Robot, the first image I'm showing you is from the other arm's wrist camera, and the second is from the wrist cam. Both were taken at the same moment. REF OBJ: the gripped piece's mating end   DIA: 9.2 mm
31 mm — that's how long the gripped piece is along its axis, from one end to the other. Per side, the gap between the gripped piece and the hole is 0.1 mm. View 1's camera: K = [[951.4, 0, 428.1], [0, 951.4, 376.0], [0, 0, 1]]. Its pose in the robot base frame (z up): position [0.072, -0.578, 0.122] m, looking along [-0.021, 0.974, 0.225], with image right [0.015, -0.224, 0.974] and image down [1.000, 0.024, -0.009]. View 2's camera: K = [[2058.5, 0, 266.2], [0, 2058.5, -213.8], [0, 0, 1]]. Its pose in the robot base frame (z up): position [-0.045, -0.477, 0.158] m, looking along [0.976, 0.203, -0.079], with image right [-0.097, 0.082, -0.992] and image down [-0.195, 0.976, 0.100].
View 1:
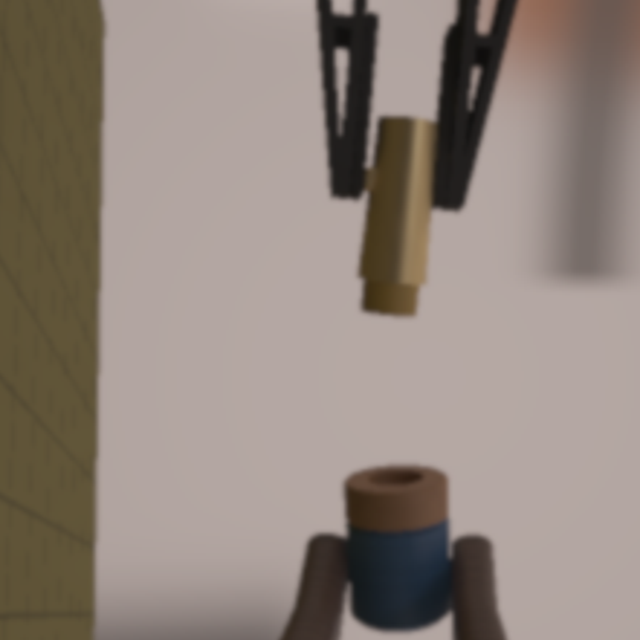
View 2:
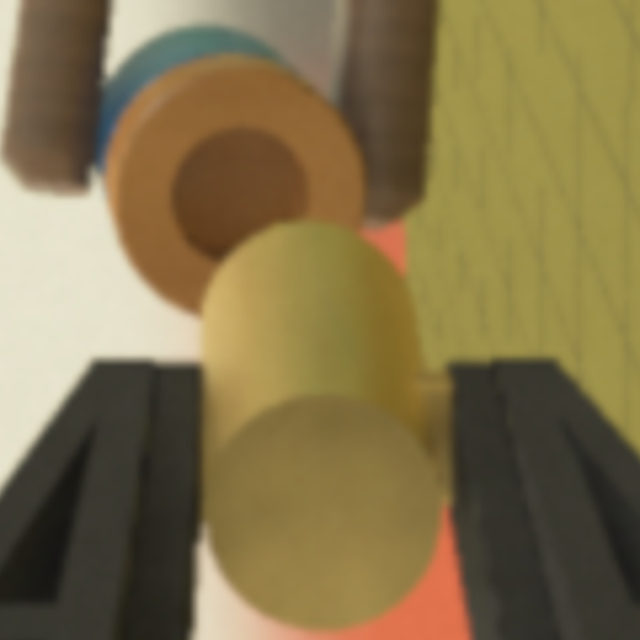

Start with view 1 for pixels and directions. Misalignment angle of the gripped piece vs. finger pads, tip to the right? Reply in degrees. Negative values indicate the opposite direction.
0
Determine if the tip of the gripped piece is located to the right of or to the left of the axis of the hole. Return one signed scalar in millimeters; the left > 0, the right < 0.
0.1
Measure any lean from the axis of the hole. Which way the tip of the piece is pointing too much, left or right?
It points too much to the left.
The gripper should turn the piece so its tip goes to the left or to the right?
So the tip goes to the right.
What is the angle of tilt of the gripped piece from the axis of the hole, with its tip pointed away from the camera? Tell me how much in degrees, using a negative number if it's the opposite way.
-1
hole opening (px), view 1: (395, 477)
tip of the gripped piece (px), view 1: (388, 313)
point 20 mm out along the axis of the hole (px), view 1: (390, 358)
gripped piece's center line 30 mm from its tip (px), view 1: (407, 124)
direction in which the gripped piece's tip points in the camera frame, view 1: [-0.11, 0.98, 0.14]
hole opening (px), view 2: (240, 196)
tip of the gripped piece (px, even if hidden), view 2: (307, 302)
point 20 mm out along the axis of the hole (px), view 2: (285, 269)
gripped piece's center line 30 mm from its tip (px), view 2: (322, 507)
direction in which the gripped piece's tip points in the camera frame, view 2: [0.00, -0.02, 1.00]
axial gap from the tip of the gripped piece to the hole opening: 27.4 mm
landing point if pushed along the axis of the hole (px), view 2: (241, 196)
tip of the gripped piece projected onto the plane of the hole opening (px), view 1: (395, 477)
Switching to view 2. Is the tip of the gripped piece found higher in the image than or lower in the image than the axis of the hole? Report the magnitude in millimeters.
0.0 mm
